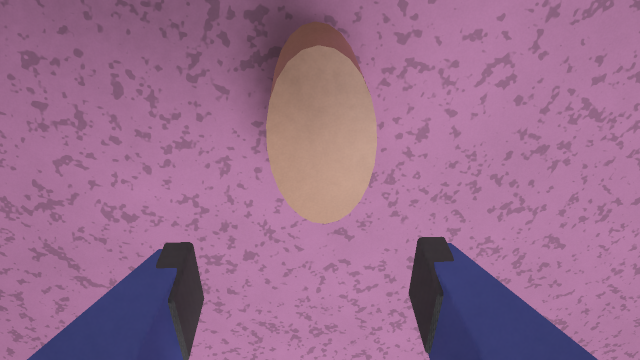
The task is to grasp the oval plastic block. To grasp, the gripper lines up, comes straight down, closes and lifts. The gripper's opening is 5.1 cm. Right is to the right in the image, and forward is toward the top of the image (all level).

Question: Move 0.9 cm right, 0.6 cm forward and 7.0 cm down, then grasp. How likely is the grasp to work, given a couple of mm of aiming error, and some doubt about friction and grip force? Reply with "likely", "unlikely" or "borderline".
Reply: likely

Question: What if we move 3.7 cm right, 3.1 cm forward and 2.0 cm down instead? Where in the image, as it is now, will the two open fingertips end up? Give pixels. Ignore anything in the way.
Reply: (350, 114) and (557, 112)

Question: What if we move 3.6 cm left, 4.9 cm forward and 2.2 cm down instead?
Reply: (20, 40) and (255, 39)

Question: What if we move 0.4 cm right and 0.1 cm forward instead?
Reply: (214, 267) and (427, 262)
